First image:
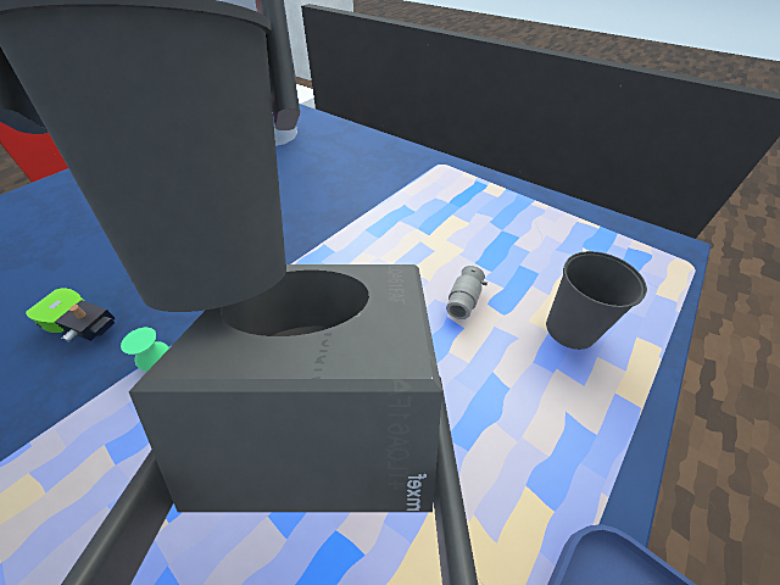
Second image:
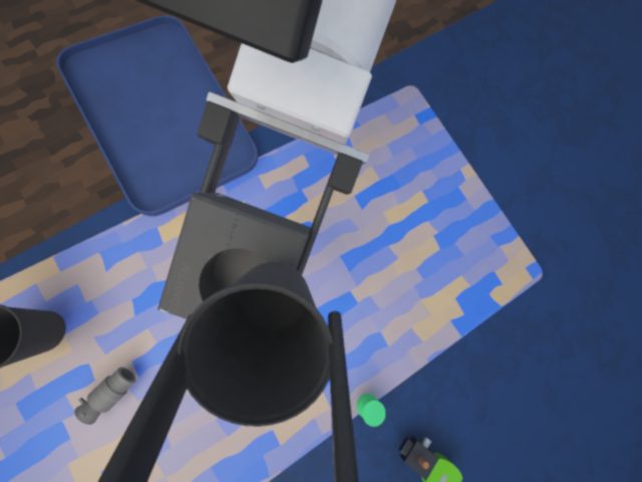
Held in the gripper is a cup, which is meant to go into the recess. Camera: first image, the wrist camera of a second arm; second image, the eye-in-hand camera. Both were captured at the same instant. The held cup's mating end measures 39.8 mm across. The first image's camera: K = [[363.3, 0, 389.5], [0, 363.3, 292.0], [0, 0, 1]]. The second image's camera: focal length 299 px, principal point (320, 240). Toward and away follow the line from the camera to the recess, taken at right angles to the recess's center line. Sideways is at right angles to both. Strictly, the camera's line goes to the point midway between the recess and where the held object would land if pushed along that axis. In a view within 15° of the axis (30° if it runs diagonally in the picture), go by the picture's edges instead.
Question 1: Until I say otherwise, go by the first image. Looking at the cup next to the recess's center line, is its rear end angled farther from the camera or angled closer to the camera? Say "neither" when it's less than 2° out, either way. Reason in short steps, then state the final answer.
Tip at (218, 278)
50 mm back along its center line: (162, 87)
If it were straight, that would be at (175, 87)
The difference has a component of 0.0 px closer to the camera
At about 0.64 px/mm, that's 0.0 / 0.64 = 0.0 mm
Its rear end leans asin(0.0 / 50) = 0° that way
Answer: neither
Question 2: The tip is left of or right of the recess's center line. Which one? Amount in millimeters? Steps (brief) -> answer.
Tip at (218, 278), recess at (297, 297)
Gap along the axis ≈ 9.0 mm
Pushed straight in, it lands at (224, 305)
Its miss has a component of 73.1 px left
Scale that way ≈ 3.34 px/mm
Offset = 73.1 / 3.34 = 21.9 mm
Answer: left, 21.9 mm
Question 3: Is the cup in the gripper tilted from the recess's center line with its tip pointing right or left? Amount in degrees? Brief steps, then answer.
Tip at (218, 278)
50 mm back along its center line: (162, 87)
If it were straight, that would be at (175, 87)
The difference has a component of 13.0 px left
At about 4.75 px/mm, that's 13.0 / 4.75 = 2.7 mm
Its rear end leans asin(2.7 / 50) = 3° that way, so its tip points right
Answer: right, 3°
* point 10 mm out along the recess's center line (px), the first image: (294, 268)
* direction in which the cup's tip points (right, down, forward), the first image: [0.05, 0.89, 0.46]
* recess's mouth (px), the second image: (238, 287)
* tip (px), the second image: (273, 296)
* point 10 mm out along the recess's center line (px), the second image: (233, 292)
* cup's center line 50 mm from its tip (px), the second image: (261, 340)
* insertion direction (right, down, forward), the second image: [-0.01, -0.17, 0.99]
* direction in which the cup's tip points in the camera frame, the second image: [-0.06, -0.16, 0.98]
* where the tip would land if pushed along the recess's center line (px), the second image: (276, 291)
